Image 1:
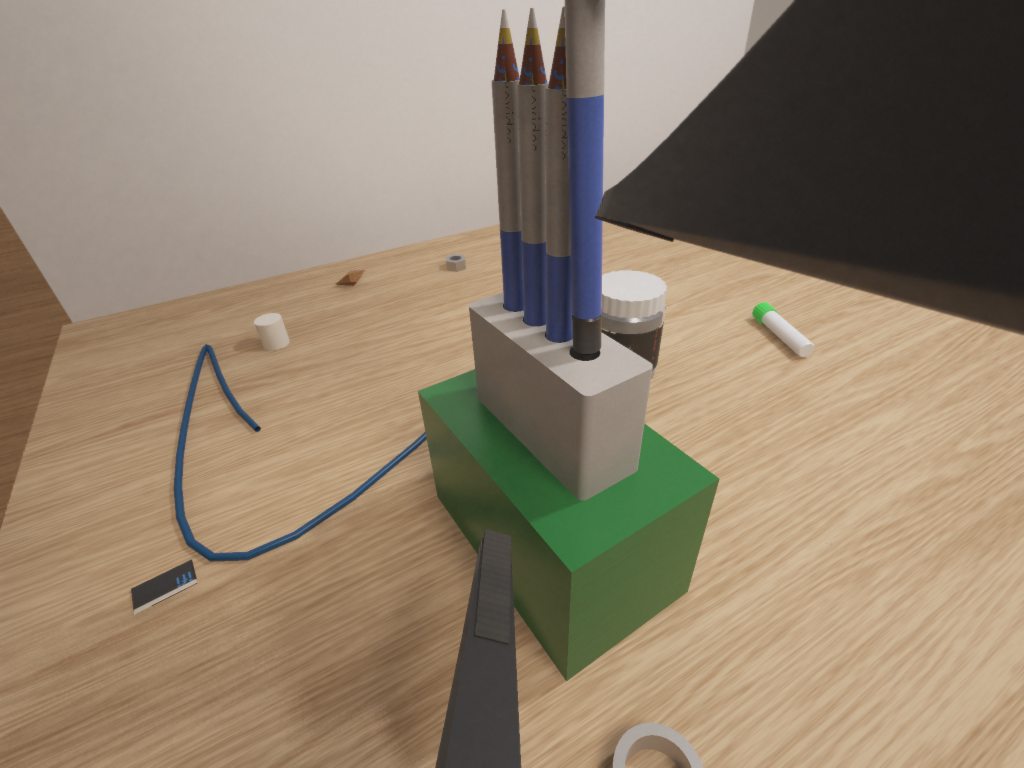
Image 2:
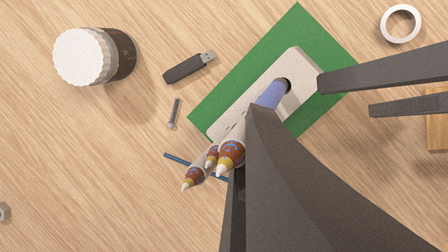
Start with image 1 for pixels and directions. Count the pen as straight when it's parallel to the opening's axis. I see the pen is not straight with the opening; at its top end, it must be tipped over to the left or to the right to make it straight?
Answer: It must be tipped to the right.
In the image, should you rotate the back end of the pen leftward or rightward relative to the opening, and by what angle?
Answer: Rightward, 3°
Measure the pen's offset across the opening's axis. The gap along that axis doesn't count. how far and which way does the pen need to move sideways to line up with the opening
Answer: 1 mm left
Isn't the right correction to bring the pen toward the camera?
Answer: Yes
